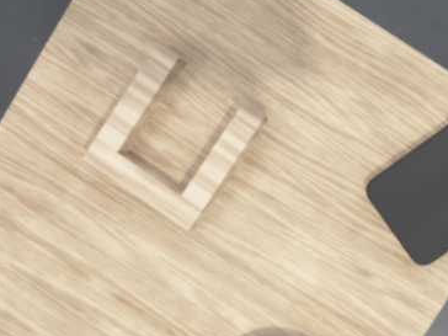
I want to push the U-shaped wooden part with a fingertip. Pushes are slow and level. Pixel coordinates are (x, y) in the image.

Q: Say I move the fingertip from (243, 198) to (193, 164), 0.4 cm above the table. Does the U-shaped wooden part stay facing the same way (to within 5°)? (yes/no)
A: yes
